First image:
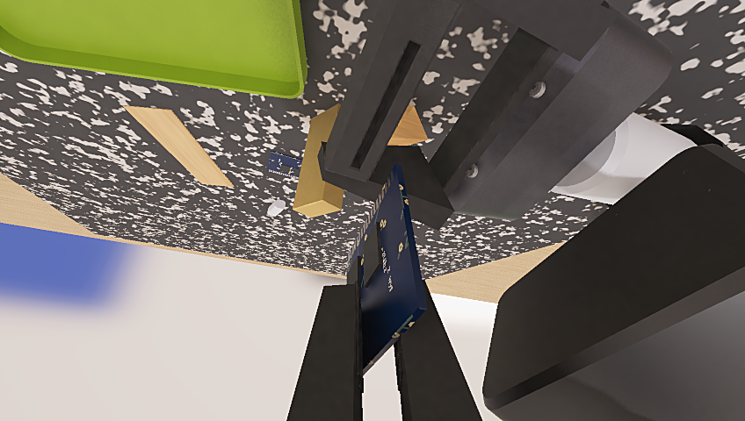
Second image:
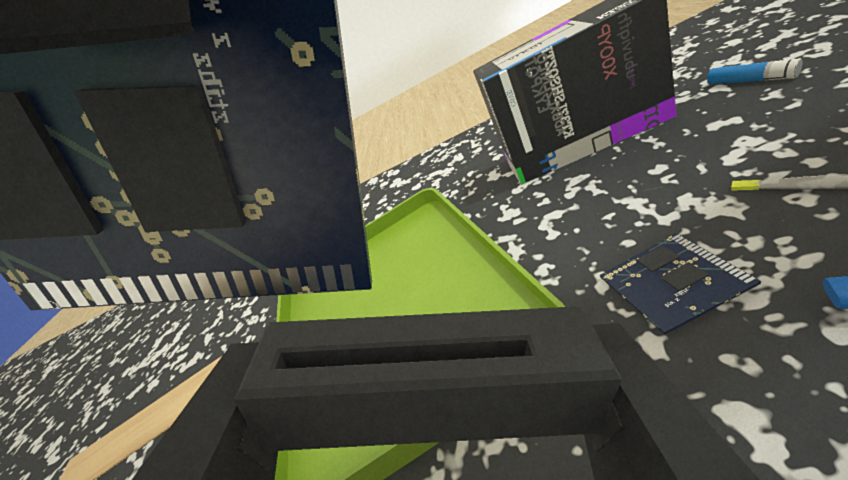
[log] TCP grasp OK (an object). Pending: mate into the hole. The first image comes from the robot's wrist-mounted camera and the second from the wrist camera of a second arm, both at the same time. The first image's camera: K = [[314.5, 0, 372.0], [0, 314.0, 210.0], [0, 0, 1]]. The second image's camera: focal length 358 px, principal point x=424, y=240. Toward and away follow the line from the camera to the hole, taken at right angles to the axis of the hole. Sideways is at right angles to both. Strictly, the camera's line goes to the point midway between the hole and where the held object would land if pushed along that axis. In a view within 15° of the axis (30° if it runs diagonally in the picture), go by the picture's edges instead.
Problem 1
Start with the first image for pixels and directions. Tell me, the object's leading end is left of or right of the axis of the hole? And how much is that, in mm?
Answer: left, 6.4 mm
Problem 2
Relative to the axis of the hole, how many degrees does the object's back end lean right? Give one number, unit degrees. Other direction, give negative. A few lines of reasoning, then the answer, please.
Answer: Leading end at x=370, y=215
30 mm back along its center line: x=375, y=310
If it were straight, that would be at x=378, y=312
The difference has a component of 3.0 px left
At about 4.54 px/mm, that's 3.0 / 4.54 = 0.7 mm
Its back end leans asin(0.7 / 30) = 1° that way, so its leading end points right
=> -1
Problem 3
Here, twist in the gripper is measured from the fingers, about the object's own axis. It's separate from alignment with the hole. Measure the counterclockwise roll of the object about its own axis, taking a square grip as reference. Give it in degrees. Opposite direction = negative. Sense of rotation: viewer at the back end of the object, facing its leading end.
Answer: -24
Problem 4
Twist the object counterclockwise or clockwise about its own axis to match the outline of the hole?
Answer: clockwise
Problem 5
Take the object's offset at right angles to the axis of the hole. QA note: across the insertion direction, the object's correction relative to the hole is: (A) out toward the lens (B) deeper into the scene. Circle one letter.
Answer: A
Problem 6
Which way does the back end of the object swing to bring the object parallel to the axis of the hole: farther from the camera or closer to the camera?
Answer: farther
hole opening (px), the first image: x=381, y=115
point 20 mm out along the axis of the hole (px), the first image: x=388, y=156
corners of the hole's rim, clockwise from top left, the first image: x=410, y=40, x=421, y=46, x=359, y=170, x=350, y=167
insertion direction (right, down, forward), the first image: [-0.06, -0.70, 0.71]
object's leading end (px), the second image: x=208, y=296
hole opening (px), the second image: x=403, y=351
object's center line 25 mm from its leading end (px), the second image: x=103, y=60
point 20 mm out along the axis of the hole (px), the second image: x=393, y=248
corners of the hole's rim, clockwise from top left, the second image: x=279, y=350, x=527, y=337, x=533, y=353, x=273, y=367
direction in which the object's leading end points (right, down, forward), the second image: [0.02, 0.85, 0.53]
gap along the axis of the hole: 17.9 mm
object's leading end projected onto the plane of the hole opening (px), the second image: x=254, y=387
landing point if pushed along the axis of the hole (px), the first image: x=367, y=177
